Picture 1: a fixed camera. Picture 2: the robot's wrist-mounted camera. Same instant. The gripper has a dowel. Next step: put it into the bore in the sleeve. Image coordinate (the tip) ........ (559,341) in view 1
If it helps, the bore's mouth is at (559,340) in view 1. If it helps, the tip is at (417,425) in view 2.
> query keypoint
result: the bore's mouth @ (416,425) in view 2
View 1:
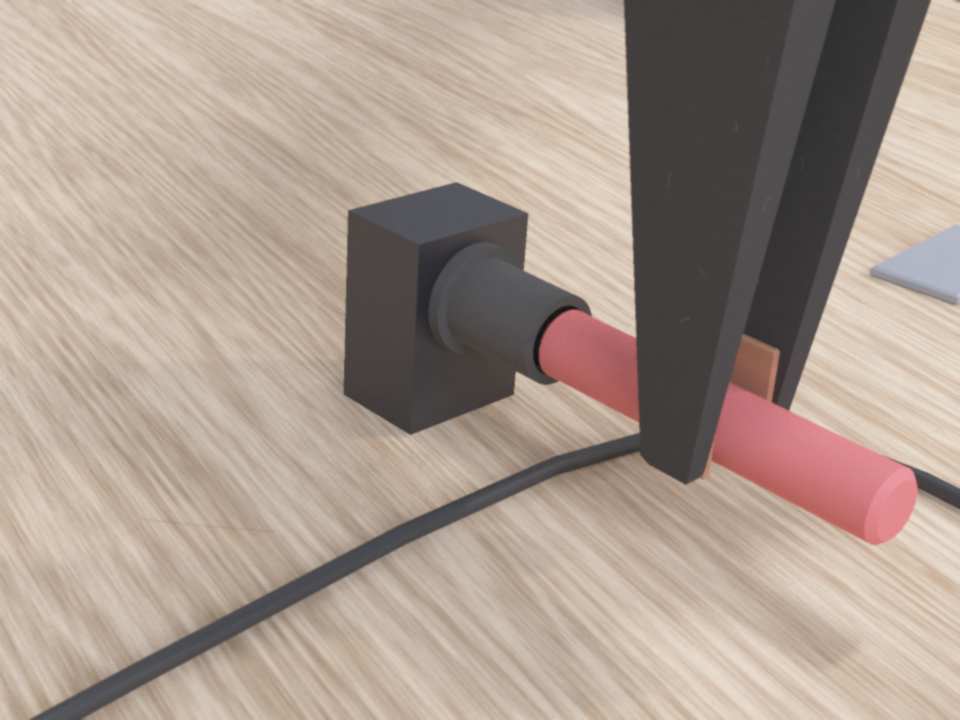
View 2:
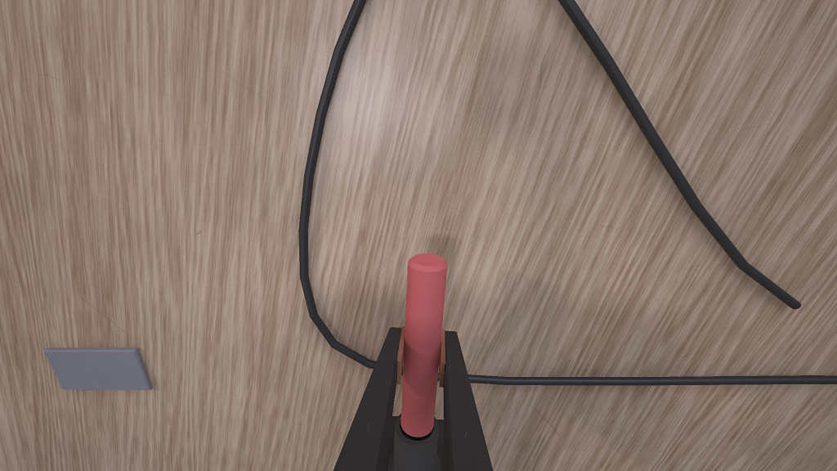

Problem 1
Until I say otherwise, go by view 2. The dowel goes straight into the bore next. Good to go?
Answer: Yes. It's lined up and straight, so push it straight in.
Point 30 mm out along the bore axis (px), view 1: (696,409)
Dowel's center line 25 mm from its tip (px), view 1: (672,397)
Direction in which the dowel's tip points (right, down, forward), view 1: [-0.68, -0.36, 0.64]
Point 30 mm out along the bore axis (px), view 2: (420,359)
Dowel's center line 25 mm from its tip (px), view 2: (420,370)
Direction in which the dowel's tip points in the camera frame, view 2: [-0.05, 0.93, 0.35]
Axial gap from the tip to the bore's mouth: 0 mm
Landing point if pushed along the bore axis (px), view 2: (417,425)
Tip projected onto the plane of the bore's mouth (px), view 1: (558,340)
